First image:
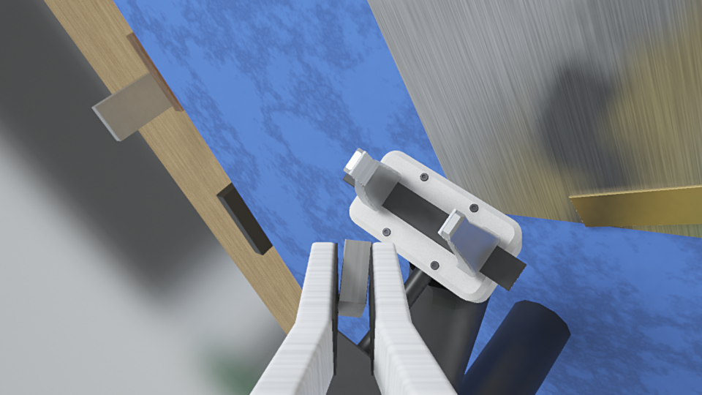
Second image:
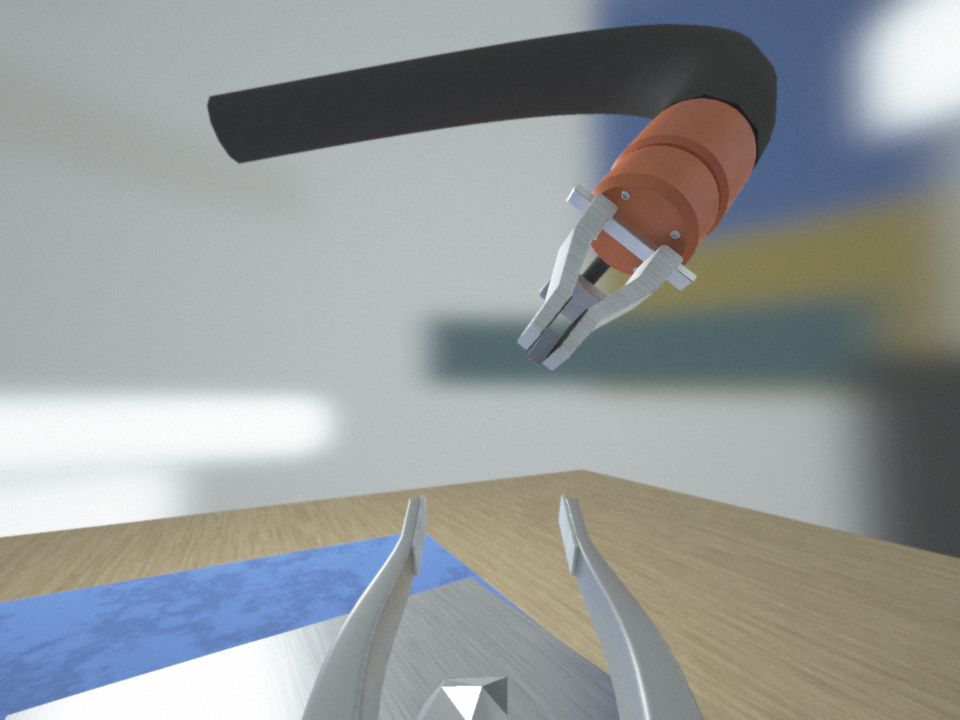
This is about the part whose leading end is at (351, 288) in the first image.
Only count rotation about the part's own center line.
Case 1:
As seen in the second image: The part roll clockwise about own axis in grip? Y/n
No
